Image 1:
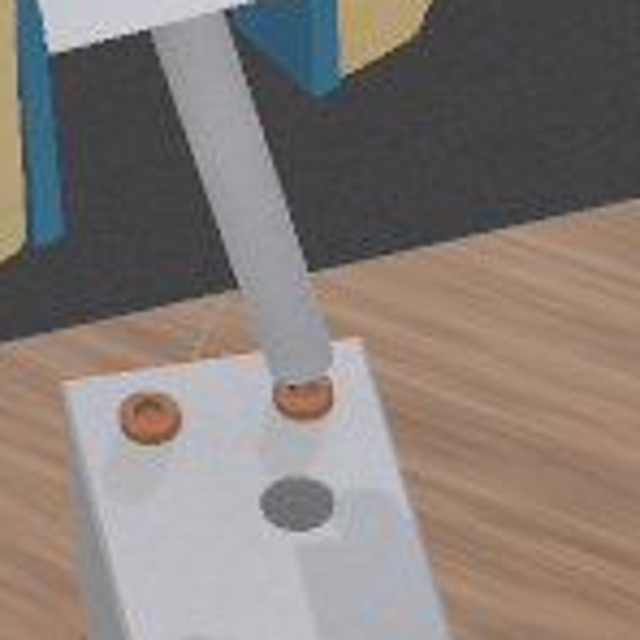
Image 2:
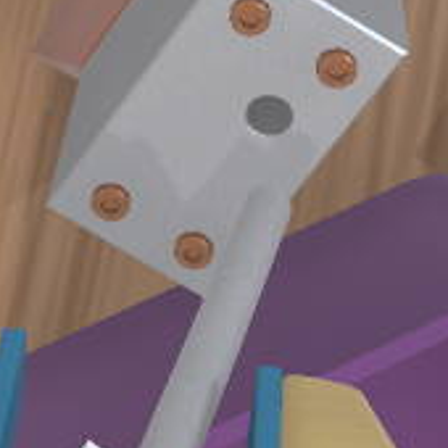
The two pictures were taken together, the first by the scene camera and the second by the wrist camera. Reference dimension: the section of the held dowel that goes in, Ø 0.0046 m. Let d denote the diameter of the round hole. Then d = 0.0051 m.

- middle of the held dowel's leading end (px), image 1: (299, 356)
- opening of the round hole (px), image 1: (297, 502)
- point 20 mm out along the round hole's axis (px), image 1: (289, 312)
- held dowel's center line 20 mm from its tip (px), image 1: (241, 183)
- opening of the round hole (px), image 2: (269, 116)
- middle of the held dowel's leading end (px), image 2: (269, 205)
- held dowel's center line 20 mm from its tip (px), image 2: (216, 335)
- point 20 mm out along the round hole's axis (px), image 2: (263, 232)
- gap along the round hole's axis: 15.4 mm
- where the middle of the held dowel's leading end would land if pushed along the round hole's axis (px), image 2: (273, 119)
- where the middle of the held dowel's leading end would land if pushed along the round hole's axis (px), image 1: (305, 501)
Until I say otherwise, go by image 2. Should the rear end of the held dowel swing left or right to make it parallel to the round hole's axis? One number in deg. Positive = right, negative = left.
12
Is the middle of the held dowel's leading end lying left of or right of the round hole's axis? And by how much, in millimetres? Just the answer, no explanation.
right, 0.5 mm
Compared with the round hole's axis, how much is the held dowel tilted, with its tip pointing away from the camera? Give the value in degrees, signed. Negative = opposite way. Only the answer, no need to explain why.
1
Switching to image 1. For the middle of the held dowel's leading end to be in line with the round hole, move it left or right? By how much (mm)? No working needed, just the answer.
left, 0.5 mm
